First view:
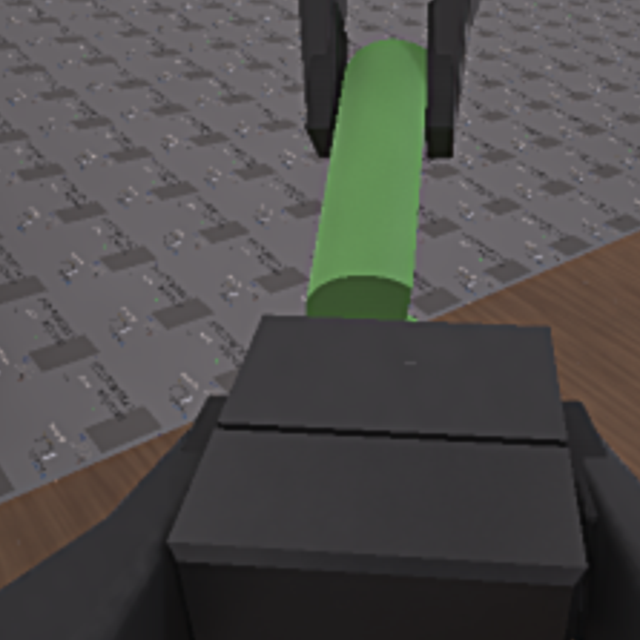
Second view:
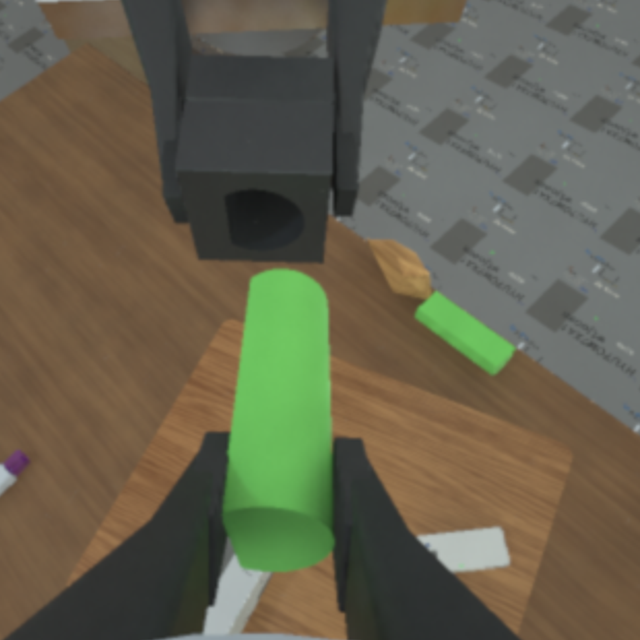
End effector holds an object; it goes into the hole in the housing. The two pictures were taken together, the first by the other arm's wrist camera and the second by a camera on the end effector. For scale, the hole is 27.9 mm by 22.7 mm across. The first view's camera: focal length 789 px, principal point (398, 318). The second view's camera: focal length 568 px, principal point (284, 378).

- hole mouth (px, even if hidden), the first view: (404, 429)
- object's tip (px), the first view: (369, 316)
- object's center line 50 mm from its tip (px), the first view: (389, 137)
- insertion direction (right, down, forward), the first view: [-0.08, 0.54, -0.84]
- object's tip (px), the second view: (282, 307)
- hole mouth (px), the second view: (257, 222)
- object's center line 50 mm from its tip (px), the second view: (273, 457)
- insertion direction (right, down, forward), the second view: [0.04, -0.92, 0.39]
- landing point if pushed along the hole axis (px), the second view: (286, 218)
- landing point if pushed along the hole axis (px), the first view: (349, 416)

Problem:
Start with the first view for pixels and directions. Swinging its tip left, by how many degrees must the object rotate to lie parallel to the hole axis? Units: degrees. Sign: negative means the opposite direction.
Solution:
3

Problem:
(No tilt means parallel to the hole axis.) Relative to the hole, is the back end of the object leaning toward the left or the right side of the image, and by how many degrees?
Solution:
Toward the left side, 3 degrees

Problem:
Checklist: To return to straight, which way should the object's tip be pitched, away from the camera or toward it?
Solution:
The tip should be pitched 21° toward the camera.

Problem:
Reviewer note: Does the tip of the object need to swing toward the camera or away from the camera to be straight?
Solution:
The tip needs to swing 21° toward the camera.

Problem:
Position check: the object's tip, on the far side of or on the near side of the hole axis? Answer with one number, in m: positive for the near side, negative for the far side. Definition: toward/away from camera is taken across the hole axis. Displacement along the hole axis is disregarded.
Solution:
0.0008

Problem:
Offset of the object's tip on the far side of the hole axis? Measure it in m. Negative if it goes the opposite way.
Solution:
-0.0008

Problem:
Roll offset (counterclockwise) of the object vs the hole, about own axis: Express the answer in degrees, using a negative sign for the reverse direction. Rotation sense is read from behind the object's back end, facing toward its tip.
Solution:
7
